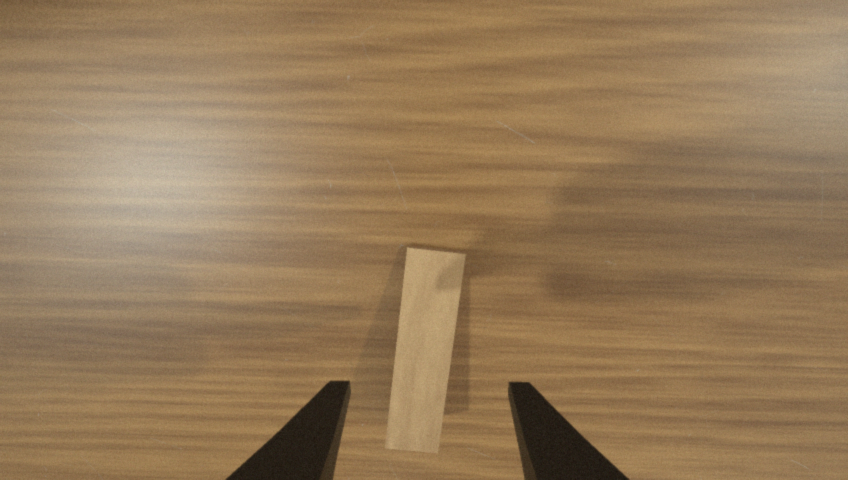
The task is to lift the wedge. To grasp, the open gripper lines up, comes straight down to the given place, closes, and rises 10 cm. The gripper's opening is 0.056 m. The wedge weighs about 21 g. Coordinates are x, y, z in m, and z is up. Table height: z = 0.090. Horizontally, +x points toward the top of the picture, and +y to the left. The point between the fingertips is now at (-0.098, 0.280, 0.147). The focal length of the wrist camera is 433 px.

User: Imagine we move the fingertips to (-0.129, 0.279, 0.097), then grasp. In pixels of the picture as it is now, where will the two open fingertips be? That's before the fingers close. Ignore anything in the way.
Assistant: (373, 363) and (488, 364)

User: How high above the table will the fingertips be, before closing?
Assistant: 0.007 m

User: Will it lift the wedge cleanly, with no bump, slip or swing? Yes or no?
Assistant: Yes
